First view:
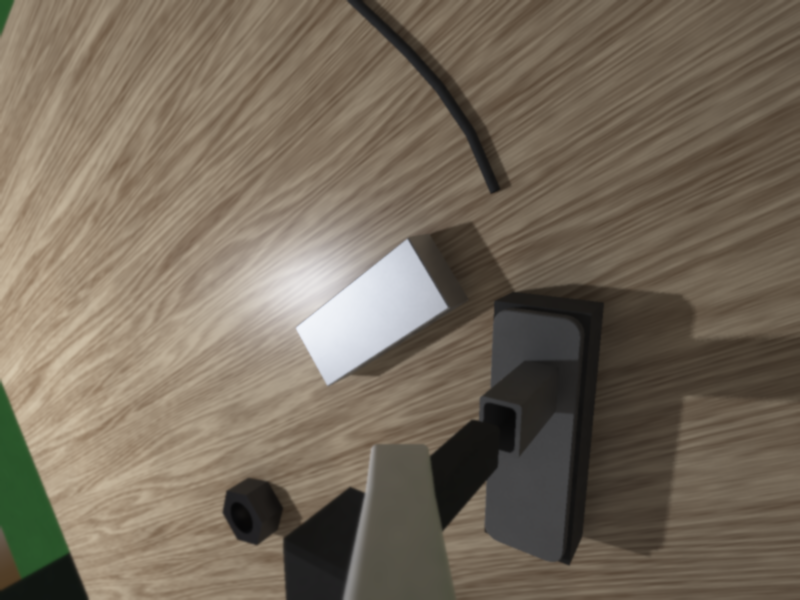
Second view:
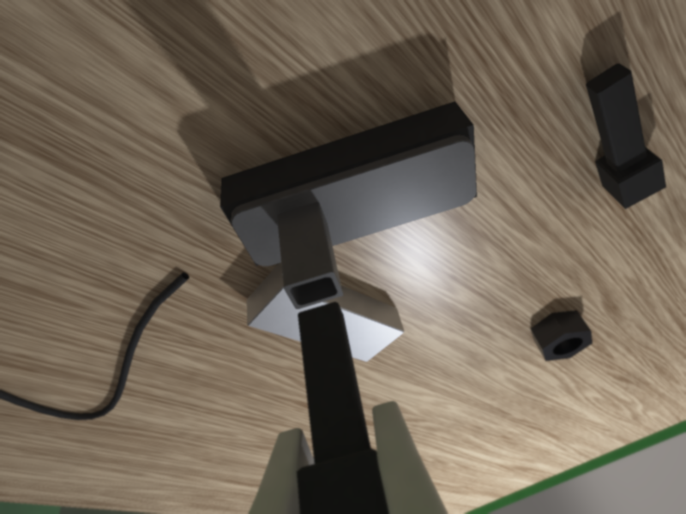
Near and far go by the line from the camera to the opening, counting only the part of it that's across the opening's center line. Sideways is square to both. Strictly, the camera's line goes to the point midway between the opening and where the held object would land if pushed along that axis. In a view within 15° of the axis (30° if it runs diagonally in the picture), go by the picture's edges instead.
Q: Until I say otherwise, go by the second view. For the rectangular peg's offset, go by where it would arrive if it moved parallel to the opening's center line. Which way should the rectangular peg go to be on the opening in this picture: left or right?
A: left
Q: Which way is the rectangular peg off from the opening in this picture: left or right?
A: right
